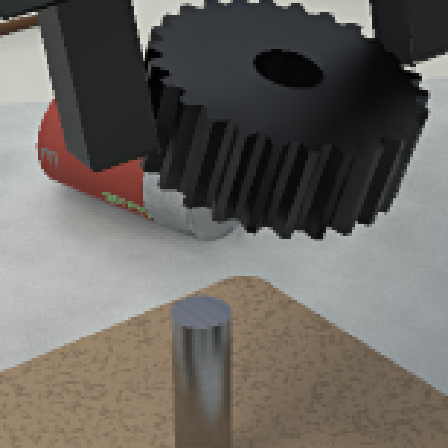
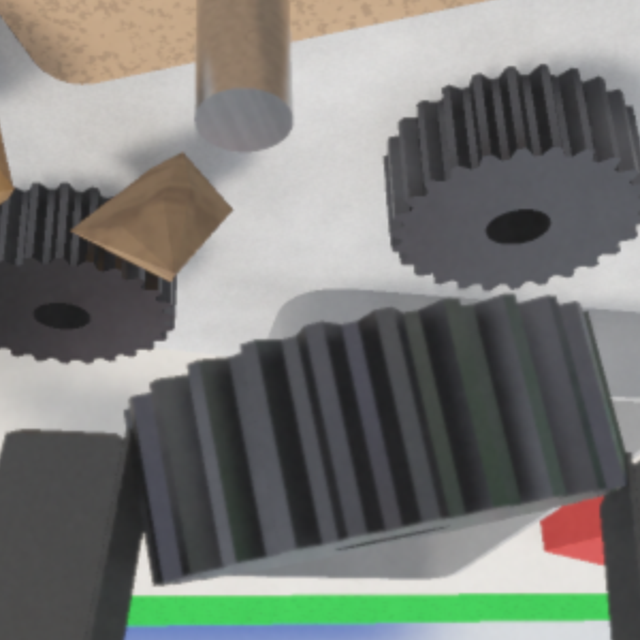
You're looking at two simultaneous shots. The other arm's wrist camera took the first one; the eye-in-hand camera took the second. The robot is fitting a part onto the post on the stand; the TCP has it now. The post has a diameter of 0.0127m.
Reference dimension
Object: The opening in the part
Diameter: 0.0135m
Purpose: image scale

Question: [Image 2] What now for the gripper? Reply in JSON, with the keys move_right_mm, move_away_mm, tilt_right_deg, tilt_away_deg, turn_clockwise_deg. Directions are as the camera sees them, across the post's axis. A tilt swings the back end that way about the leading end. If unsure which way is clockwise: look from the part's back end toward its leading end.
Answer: {"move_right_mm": -12.5, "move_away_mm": -2.4, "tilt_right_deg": -9, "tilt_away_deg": -12, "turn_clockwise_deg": 0}
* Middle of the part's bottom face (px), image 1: [262, 153]
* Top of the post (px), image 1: [200, 311]
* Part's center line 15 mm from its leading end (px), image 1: [282, 88]
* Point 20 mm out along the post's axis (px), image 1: [199, 228]
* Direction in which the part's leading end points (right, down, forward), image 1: [-0.14, 0.75, 0.65]
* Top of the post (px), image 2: [244, 121]
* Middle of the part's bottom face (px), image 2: [355, 373]
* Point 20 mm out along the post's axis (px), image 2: [245, 255]
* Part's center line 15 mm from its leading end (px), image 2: [382, 500]
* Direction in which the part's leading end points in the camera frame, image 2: [-0.20, -0.96, 0.20]
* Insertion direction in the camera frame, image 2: [-0.03, -0.91, 0.41]
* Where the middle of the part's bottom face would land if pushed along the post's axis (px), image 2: [341, 130]
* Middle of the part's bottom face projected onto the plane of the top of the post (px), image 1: [260, 303]

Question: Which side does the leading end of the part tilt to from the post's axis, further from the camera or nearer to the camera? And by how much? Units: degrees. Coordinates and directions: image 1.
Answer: Further, 7°

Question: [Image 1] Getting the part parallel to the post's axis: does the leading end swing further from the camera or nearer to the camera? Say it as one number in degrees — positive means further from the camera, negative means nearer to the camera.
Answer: -7

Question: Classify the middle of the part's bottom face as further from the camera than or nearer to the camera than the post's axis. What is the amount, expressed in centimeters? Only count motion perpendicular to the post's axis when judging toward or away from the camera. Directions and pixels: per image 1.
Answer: Further, 0.31 cm

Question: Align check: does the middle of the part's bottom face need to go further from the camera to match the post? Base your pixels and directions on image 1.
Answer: No
